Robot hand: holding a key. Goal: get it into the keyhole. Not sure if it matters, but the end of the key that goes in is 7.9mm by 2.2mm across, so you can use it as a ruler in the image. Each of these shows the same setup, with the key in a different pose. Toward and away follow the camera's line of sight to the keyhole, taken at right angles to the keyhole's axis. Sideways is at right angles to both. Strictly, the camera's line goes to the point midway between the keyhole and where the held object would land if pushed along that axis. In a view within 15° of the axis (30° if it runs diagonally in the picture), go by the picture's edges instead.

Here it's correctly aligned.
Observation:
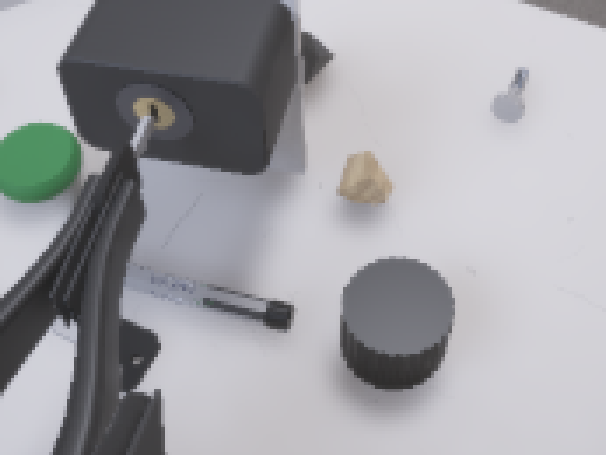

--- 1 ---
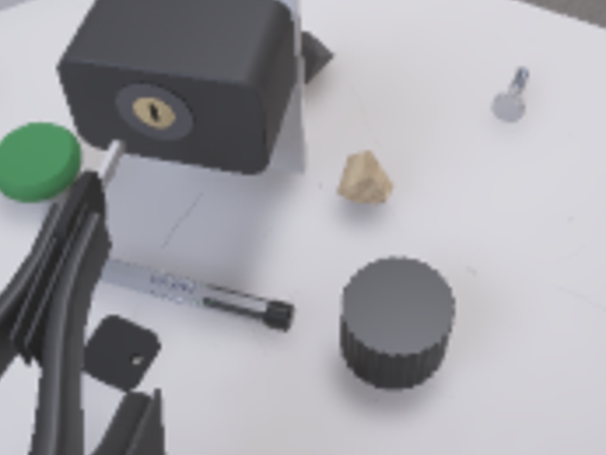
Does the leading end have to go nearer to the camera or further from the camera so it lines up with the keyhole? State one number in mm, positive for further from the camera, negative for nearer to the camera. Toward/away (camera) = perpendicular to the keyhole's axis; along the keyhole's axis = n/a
3
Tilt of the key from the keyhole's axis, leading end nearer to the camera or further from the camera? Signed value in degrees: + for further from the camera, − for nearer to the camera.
1
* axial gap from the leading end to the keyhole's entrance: 19 mm

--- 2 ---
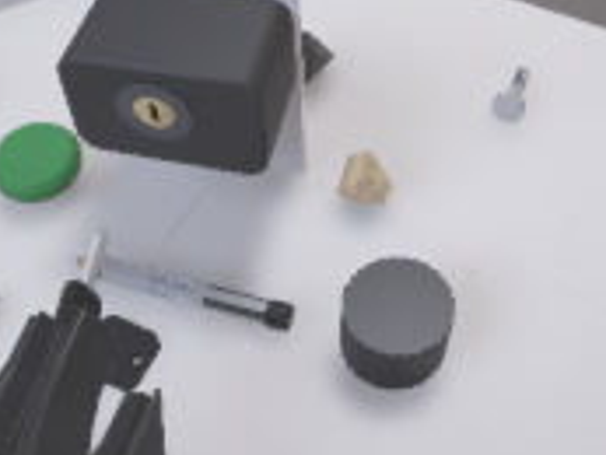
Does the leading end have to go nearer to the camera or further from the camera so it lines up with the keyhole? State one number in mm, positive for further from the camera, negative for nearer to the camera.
-2
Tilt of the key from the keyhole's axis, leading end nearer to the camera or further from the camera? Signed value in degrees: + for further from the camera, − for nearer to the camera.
-13
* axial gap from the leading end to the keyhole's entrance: 45 mm

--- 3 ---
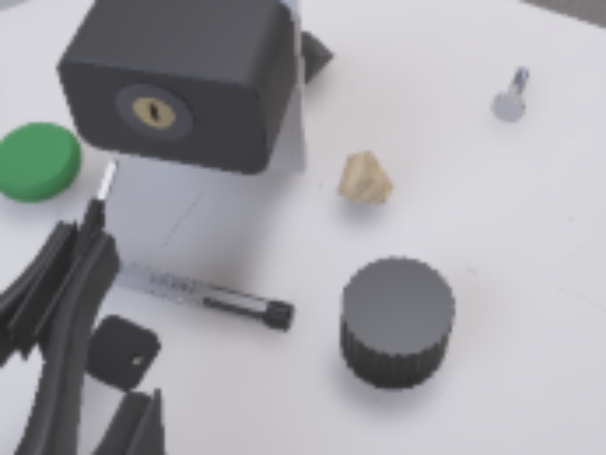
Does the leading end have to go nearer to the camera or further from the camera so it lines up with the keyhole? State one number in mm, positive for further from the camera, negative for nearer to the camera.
-20
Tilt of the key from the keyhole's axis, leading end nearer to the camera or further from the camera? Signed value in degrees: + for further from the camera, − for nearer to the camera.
-7
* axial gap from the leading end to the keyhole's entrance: 10 mm
